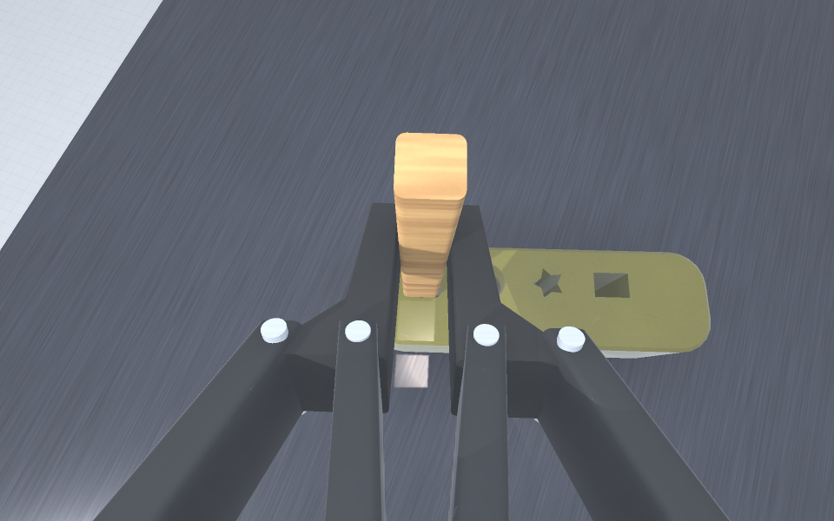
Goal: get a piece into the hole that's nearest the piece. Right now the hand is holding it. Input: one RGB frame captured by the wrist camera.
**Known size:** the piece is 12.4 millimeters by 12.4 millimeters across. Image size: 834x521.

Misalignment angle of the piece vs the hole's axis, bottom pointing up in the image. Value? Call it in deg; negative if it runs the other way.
0
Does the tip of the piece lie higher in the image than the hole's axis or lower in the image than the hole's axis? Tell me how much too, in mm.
0 mm
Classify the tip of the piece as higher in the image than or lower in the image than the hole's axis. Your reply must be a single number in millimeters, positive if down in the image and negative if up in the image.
0
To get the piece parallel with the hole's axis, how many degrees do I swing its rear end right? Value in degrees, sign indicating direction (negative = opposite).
-1
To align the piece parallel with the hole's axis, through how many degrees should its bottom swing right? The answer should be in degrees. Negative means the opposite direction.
+1
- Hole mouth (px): (423, 279)
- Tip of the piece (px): (420, 280)
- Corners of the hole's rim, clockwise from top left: (406, 262), (441, 263), (440, 297), (405, 296)
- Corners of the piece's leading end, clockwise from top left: (404, 262), (438, 263), (437, 297), (402, 296)
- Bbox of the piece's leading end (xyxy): [402, 262, 438, 297]
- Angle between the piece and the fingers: 58°
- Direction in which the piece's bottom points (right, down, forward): [-0.01, 0.26, 0.96]
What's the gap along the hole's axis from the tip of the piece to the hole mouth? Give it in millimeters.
Unclear from nearly end-on: roughly 0 to 9 mm. A look from the side would settle it.
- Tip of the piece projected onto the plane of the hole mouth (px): (420, 280)
